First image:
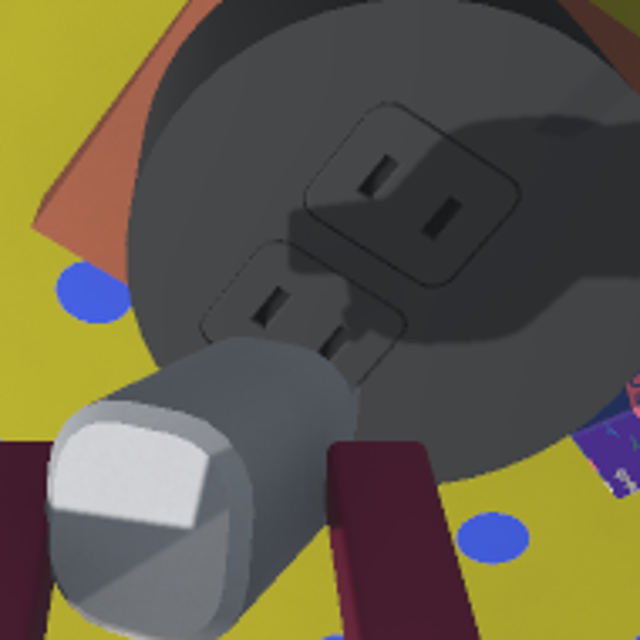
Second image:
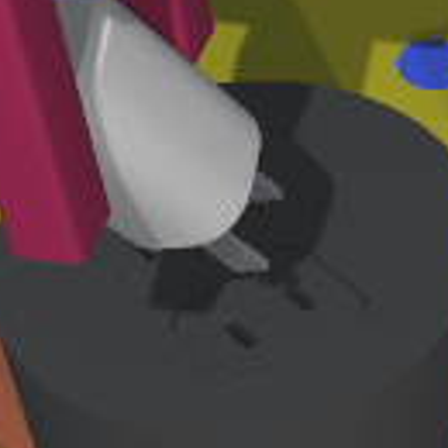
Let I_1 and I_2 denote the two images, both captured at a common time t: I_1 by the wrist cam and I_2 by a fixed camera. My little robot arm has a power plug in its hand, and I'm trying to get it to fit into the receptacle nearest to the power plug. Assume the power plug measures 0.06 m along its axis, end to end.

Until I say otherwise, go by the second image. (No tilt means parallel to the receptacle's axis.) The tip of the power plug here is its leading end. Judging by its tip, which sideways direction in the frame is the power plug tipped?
Right

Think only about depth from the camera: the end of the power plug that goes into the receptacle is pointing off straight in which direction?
Away from the camera

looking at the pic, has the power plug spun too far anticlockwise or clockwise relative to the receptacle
anticlockwise

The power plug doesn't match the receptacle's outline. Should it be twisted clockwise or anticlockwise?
clockwise

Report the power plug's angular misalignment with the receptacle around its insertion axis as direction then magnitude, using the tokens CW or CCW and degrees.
CCW 34
